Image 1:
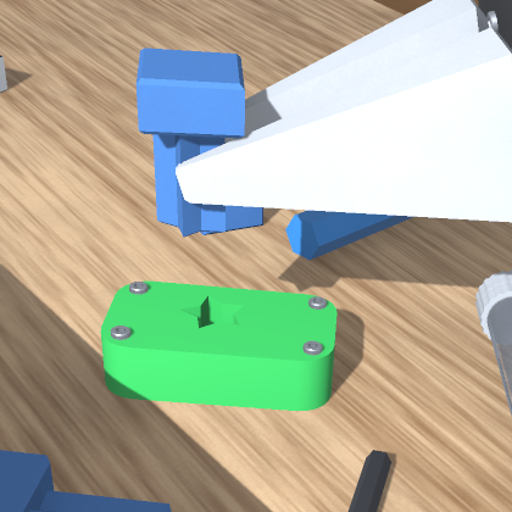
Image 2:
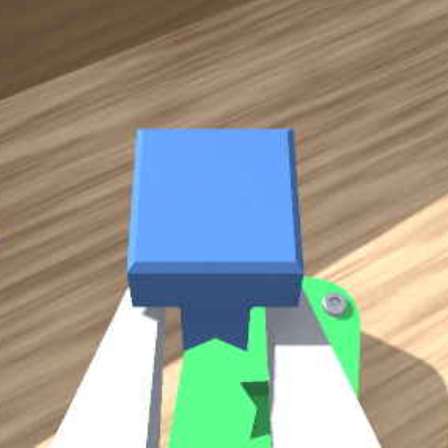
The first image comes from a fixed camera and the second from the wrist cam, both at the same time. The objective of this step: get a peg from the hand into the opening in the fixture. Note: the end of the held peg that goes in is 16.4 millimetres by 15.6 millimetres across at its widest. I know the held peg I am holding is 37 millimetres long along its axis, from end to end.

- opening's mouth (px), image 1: (214, 312)
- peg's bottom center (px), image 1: (195, 223)
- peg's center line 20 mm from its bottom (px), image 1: (192, 142)
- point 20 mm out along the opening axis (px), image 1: (213, 244)
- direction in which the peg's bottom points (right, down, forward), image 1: [-0.12, 0.79, 0.60]
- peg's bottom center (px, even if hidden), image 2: (215, 311)
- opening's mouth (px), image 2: (282, 403)
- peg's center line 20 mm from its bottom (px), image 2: (215, 254)
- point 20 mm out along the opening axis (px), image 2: (289, 364)
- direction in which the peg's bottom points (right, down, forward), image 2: [0.00, 0.64, 0.77]
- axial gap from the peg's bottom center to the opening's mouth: 31.7 mm
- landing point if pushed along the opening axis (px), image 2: (215, 381)
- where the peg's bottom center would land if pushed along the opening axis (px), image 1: (197, 338)
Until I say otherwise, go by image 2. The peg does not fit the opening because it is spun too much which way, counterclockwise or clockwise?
counterclockwise
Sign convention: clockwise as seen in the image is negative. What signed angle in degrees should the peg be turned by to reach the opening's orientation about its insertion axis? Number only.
-9
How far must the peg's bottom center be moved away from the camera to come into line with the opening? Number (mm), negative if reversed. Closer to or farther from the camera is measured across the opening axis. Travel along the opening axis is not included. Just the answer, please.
-2.9
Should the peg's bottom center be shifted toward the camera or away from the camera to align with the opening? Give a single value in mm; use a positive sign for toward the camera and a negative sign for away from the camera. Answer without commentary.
2.9
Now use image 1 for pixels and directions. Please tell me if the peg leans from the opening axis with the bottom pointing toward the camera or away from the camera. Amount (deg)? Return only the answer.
0 degrees
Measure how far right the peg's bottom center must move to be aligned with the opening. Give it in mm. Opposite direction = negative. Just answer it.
4.3
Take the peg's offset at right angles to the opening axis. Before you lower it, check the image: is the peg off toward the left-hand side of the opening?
Yes
